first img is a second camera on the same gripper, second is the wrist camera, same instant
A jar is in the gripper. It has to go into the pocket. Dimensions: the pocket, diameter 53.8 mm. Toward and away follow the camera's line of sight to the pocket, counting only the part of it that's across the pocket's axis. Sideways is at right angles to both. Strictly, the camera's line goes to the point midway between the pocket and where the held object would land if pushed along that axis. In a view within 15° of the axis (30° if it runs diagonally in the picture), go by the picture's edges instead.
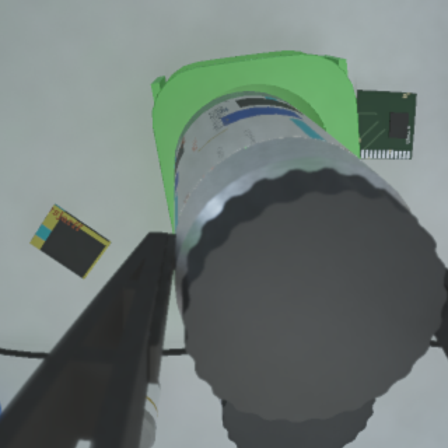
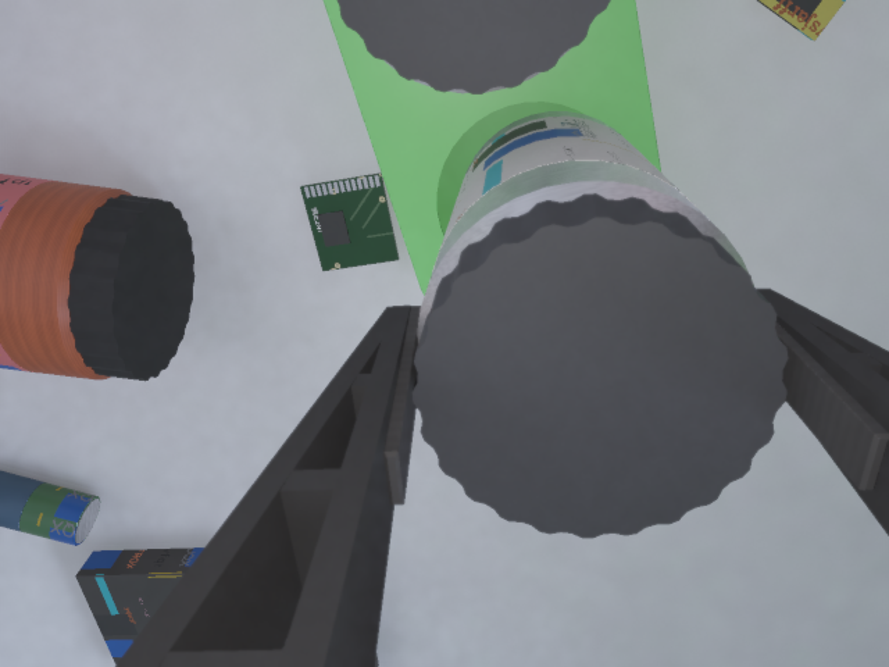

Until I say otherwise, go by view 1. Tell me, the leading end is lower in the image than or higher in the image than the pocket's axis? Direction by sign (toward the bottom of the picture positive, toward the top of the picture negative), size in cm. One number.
-0.02
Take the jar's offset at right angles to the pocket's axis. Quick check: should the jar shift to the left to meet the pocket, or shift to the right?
It should shift to the right.
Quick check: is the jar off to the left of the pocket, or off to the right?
It's off to the left.
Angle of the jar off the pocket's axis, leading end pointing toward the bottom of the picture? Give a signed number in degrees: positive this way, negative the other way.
-1
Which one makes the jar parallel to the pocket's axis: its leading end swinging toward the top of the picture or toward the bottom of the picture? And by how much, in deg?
Down, 1 degree
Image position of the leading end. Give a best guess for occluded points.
(246, 161)
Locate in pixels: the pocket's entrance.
(258, 157)
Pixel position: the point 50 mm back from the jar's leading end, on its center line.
(273, 215)
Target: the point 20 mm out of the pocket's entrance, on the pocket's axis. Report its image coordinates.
(265, 171)
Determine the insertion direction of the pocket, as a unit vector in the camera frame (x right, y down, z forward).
[0.01, -0.45, 0.89]
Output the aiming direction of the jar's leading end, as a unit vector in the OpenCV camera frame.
[-0.04, -0.47, 0.88]
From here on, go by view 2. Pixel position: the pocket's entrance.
(531, 202)
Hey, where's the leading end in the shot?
(552, 208)
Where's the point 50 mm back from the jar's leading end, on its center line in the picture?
(566, 271)
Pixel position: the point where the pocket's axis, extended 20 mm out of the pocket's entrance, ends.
(538, 222)
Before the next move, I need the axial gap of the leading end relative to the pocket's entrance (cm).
0.79 cm
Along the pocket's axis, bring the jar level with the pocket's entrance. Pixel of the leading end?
(549, 200)
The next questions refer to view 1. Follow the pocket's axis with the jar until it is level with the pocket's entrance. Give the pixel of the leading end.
(245, 156)
